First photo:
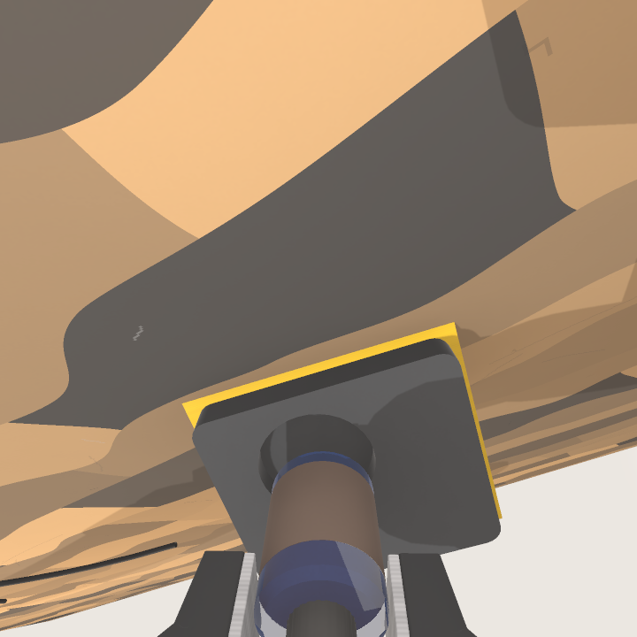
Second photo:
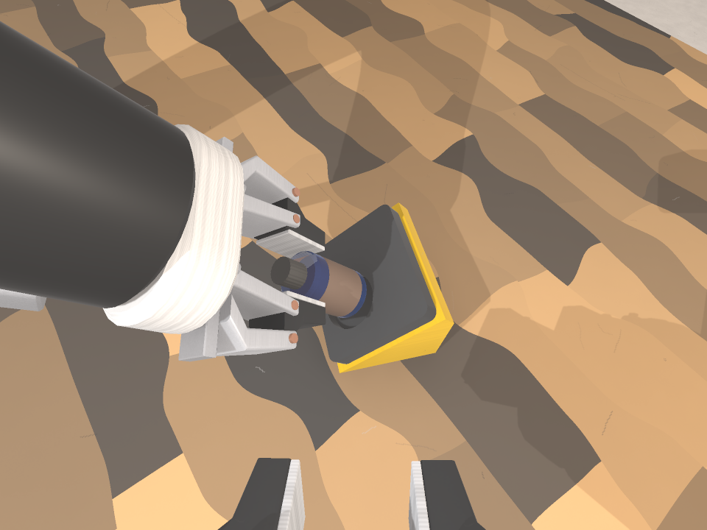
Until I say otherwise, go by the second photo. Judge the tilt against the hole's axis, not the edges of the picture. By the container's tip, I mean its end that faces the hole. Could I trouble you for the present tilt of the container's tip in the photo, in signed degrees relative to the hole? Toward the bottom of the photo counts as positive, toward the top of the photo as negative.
-2°
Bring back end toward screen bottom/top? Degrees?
Toward screen top, 2°
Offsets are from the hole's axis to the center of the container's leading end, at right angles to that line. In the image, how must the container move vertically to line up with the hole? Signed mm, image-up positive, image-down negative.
-3.4 mm
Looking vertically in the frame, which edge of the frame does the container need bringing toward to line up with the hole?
The bottom edge
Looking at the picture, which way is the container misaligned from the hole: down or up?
Up
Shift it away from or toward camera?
Away
